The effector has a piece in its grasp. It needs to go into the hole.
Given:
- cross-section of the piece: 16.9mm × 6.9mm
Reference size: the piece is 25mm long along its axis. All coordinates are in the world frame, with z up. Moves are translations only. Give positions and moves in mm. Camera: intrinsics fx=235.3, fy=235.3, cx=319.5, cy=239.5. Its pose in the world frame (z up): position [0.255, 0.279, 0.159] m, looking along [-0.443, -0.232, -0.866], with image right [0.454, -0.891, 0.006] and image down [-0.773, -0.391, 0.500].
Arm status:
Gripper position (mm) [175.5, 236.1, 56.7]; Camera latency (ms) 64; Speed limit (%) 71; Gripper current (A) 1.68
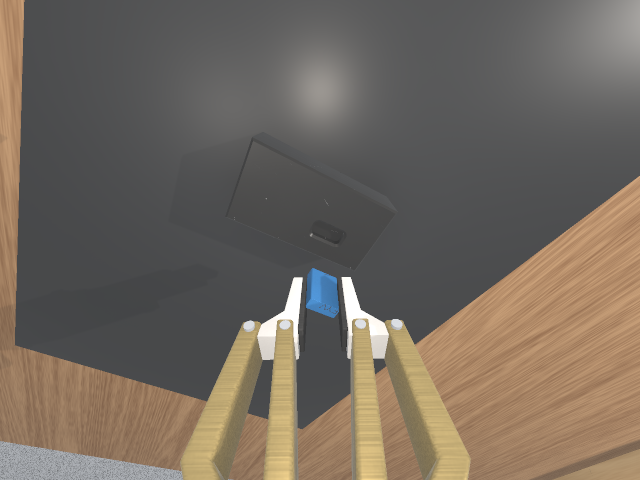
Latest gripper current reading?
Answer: 1.68 A
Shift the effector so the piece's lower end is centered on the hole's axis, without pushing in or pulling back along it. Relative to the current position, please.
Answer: [17.7, 4.7, 0.0]
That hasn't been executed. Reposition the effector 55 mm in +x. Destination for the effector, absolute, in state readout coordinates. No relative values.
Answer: [230.5, 236.1, 56.7]
